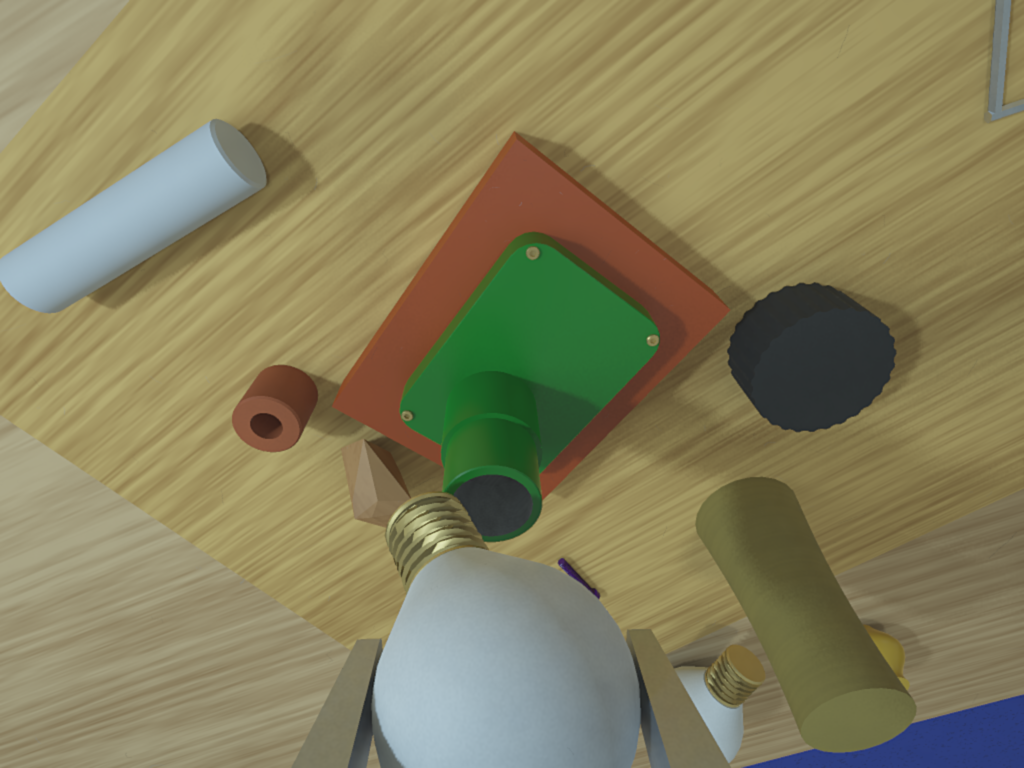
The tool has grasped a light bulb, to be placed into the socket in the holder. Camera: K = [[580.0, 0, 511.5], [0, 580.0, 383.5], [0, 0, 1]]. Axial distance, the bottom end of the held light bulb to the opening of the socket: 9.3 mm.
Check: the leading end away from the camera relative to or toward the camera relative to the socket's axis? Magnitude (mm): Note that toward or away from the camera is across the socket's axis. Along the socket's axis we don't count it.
0 mm
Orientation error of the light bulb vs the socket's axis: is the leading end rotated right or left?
Left
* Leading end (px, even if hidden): [425, 523]
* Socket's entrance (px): [491, 506]
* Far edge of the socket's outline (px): [488, 536]
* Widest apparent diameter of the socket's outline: 82 px
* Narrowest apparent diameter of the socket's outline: 62 px
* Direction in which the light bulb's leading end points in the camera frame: [-0.42, -0.46, 0.78]
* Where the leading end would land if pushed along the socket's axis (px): [428, 502]
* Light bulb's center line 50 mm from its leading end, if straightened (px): [404, 675]
